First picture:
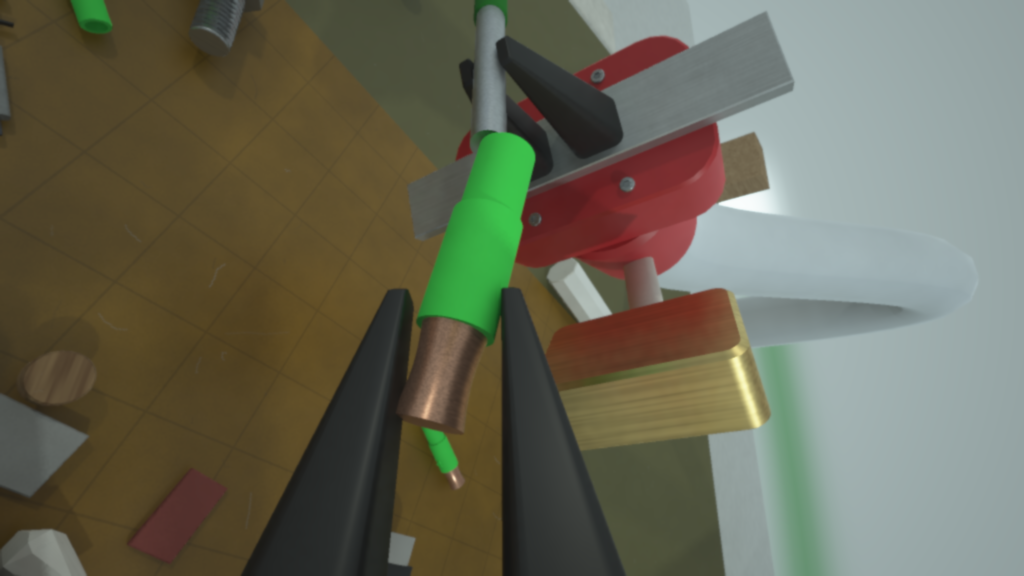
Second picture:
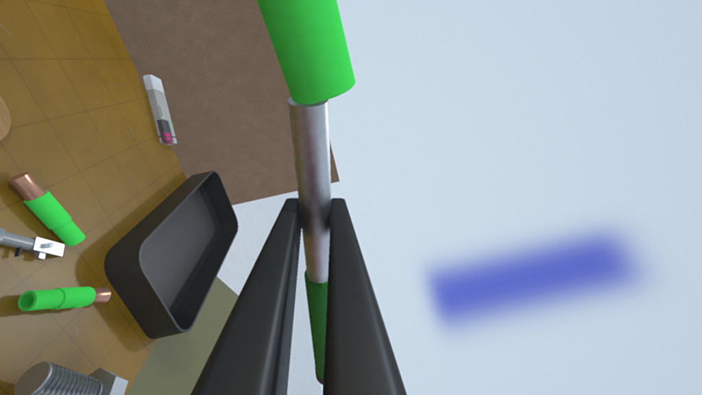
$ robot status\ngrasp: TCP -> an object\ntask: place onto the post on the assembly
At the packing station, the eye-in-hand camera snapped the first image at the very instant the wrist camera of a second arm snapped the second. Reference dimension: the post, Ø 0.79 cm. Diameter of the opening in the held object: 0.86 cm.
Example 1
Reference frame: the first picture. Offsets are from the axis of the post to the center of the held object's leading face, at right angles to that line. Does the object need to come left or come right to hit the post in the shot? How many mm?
Left, 4 mm
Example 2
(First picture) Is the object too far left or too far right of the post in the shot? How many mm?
Right, 4 mm
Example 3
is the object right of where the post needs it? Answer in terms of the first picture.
yes
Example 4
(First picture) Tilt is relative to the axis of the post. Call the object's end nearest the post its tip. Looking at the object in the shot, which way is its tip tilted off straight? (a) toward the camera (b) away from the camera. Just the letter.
a
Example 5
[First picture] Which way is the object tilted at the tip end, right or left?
Right
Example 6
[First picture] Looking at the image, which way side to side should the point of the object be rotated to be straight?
Left
